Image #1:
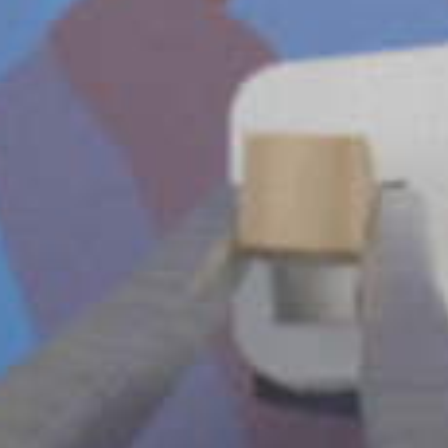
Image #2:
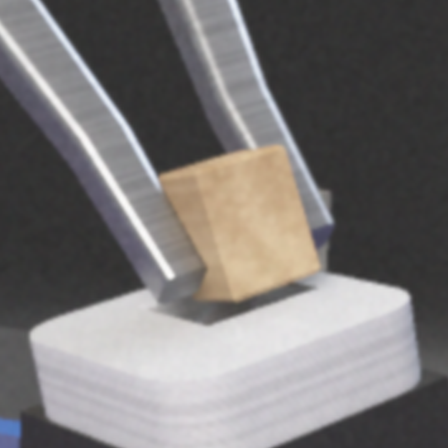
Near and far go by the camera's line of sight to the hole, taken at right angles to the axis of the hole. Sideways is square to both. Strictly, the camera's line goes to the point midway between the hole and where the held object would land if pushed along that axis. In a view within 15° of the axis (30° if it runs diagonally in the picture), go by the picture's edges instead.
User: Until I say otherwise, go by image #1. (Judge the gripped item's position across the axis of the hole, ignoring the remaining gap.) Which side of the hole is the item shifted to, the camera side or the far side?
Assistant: The far side, 6.2 mm.
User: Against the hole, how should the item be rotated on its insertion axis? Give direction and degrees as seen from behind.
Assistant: Anticlockwise 7°
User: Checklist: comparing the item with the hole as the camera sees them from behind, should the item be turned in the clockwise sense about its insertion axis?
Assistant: No
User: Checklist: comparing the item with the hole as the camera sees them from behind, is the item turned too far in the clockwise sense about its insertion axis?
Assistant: Yes
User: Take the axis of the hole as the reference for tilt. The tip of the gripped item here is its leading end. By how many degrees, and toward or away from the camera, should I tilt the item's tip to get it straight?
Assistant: 10 degrees, toward the camera.
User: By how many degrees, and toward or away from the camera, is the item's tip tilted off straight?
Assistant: 10 degrees, away from the camera.
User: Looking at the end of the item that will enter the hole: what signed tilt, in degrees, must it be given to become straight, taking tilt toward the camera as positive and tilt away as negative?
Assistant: 10°
